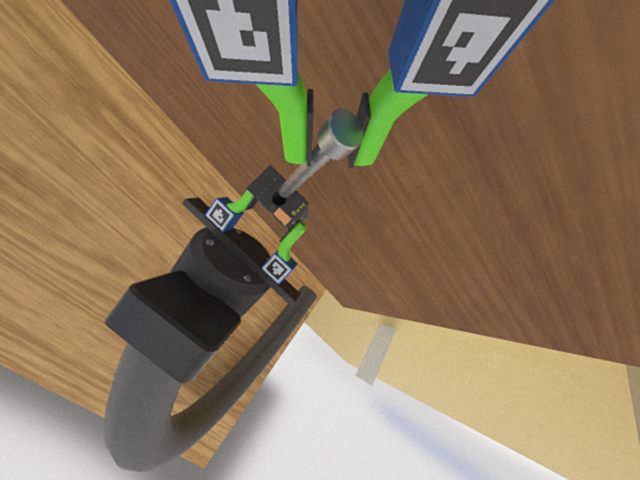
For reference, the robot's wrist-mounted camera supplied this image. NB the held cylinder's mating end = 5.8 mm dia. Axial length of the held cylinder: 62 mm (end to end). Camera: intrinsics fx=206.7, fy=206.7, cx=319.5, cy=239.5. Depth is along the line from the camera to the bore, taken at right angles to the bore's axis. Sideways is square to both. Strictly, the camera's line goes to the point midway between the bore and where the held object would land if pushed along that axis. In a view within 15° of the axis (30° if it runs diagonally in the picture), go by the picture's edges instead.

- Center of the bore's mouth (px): (279, 198)
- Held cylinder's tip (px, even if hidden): (284, 192)
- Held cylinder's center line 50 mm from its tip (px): (326, 149)
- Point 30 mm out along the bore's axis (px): (270, 180)
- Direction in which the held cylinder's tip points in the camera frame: [-0.41, 0.04, 0.91]
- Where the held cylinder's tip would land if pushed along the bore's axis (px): (285, 195)
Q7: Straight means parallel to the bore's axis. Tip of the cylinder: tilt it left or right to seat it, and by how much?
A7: Right by 18°
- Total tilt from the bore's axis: 19 degrees
